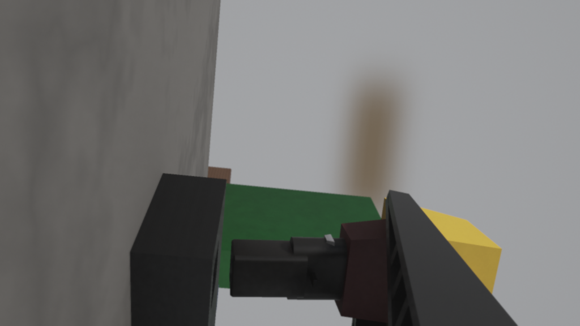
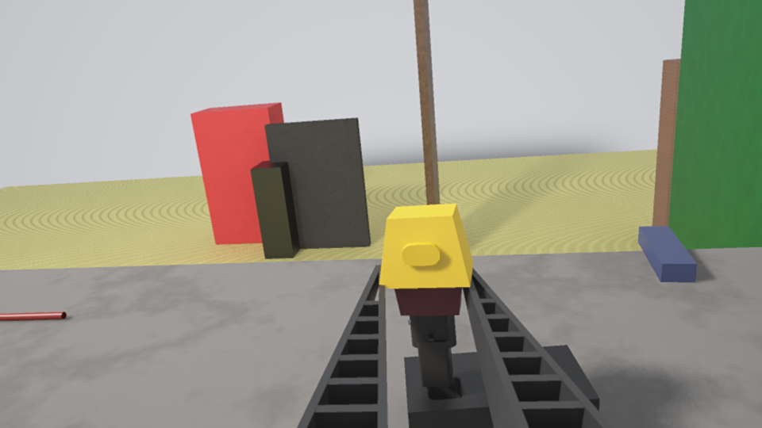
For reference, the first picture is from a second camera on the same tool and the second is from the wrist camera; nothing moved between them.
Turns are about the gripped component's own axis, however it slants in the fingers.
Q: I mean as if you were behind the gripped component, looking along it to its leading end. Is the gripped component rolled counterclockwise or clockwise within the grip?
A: clockwise
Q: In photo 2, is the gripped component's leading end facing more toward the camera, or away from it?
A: away
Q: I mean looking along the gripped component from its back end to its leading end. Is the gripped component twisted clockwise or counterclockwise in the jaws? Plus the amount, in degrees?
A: clockwise, 12°
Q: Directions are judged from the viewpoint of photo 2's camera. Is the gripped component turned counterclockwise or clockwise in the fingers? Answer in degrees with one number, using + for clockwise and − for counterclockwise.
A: +12
